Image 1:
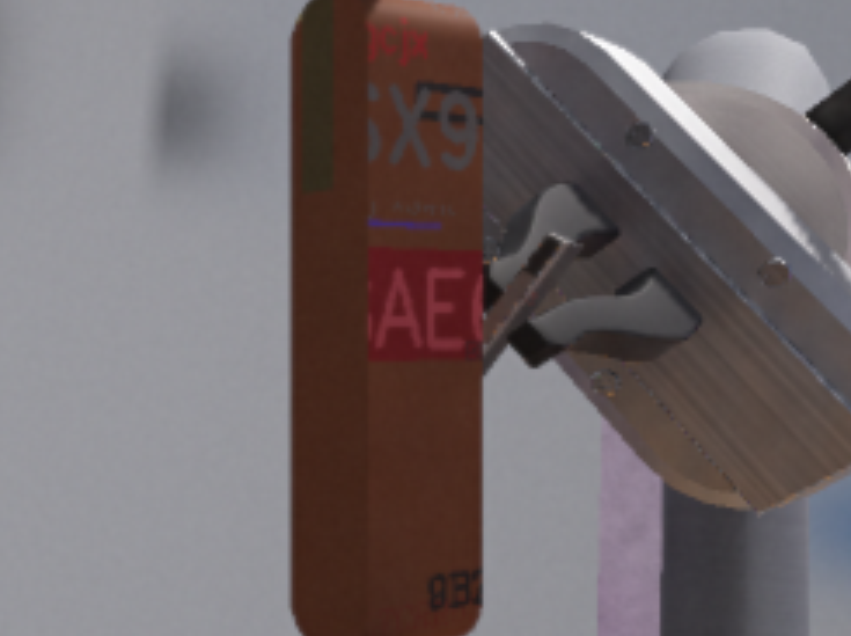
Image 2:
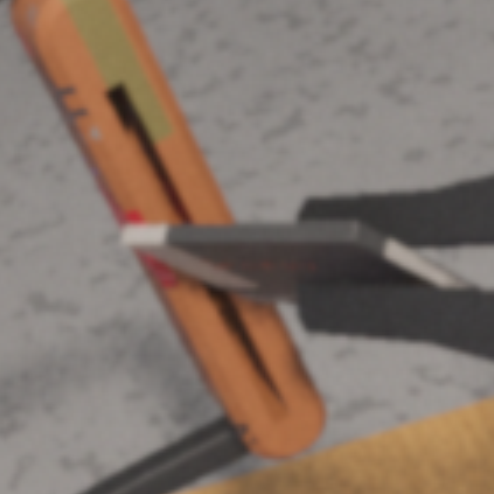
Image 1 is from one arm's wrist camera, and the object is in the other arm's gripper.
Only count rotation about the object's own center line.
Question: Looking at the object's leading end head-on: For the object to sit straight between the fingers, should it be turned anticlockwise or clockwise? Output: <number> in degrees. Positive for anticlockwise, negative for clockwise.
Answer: -17
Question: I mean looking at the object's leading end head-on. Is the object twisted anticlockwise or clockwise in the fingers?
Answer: anticlockwise
